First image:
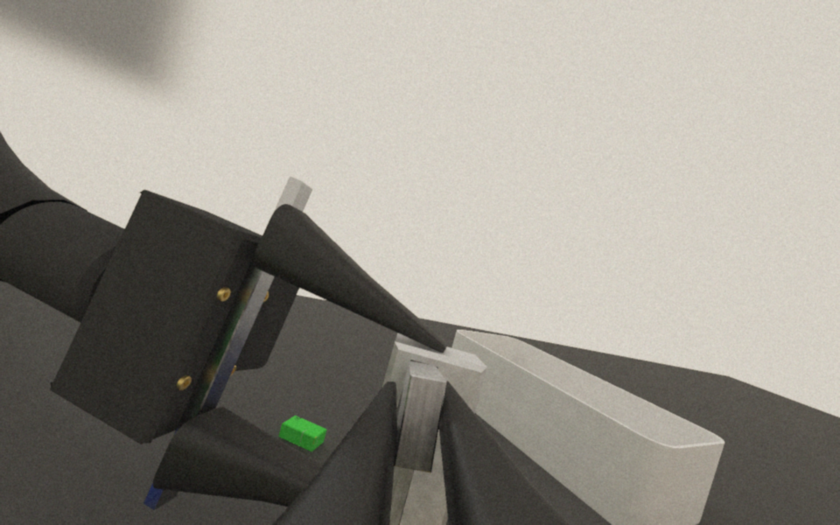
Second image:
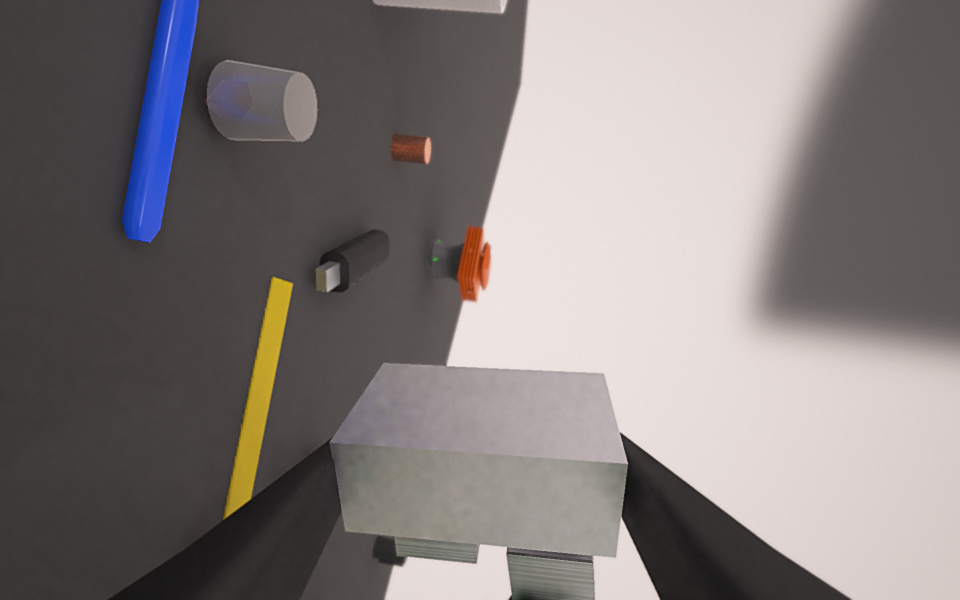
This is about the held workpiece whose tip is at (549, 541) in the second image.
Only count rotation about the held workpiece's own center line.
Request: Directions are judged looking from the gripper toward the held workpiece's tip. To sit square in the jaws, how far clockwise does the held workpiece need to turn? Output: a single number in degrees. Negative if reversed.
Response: -11

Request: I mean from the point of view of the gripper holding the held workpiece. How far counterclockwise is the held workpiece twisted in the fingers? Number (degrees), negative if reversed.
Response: -11

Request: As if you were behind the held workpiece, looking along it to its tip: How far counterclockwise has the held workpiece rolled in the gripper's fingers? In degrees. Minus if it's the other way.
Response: -11

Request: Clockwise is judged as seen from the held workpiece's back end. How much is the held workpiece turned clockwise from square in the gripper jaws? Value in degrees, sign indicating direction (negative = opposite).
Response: +11
